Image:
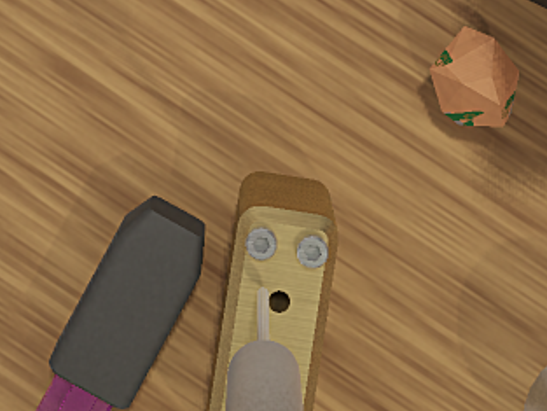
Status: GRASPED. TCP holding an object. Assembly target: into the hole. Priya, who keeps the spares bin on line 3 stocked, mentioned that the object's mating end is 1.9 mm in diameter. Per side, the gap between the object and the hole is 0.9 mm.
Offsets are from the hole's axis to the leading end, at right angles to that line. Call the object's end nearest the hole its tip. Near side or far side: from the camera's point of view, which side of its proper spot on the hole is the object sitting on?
Near side
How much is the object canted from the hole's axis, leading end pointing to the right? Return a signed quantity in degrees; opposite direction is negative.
0
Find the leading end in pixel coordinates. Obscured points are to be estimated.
(262, 287)
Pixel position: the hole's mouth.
(279, 301)
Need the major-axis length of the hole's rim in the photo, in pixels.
22 px
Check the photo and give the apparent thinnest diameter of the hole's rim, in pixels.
22 px
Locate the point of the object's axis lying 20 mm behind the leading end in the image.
(263, 334)
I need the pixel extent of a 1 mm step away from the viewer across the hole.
6.0
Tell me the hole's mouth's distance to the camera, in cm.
21.5 cm
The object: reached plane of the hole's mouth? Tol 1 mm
yes
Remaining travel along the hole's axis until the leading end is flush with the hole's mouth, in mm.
0 mm
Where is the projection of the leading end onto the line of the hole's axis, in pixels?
(279, 302)
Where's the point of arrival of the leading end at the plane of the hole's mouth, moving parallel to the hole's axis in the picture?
(262, 287)
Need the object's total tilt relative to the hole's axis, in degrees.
0°
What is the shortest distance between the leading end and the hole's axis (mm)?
4 mm
